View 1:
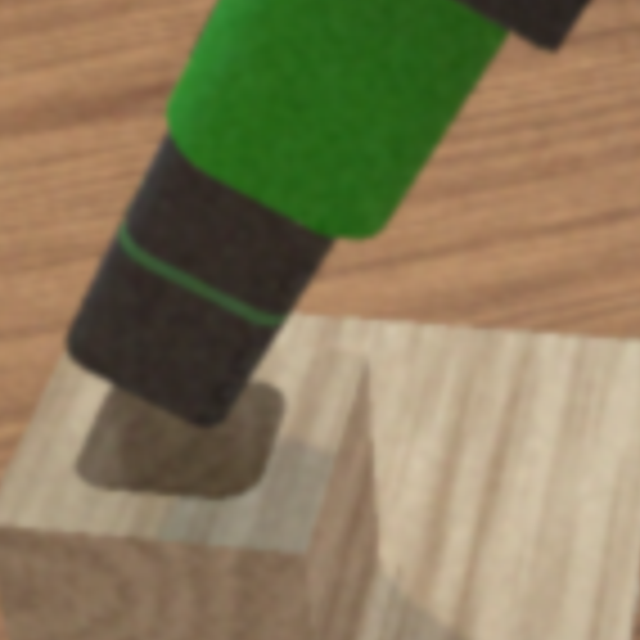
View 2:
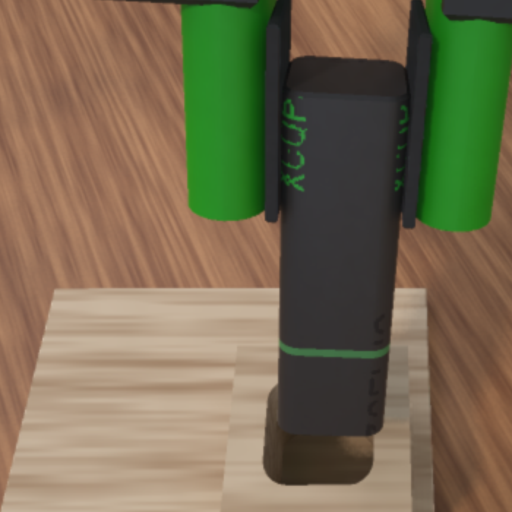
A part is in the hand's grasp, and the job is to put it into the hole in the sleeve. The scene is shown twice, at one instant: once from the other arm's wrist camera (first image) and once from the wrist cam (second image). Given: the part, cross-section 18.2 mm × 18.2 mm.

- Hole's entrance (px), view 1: [182, 433]
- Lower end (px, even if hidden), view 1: [160, 343]
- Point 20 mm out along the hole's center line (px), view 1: [161, 280]
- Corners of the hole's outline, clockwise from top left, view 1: [116, 369], [295, 384], [254, 503], [63, 486]
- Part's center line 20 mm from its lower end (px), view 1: [233, 212]
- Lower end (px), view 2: [331, 402]
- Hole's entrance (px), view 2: [319, 429]
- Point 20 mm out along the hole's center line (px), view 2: [312, 390]
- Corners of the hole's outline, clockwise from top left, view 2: [268, 378], [373, 378], [373, 485], [260, 485]
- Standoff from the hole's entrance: 14.2 mm
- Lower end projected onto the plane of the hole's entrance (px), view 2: [334, 429]
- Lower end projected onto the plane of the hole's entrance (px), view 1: [176, 450]

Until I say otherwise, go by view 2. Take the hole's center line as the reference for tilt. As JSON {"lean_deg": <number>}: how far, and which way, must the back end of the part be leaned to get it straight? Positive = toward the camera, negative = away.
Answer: {"lean_deg": 28}

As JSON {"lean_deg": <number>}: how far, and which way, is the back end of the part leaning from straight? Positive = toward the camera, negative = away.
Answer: {"lean_deg": -28}

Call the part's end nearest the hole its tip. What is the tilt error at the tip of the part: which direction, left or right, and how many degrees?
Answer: Left, 8°

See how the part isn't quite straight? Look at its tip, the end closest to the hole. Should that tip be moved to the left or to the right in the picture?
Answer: Right

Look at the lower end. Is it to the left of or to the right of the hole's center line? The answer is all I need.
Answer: Right

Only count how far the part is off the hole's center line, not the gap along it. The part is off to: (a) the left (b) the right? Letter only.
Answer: b
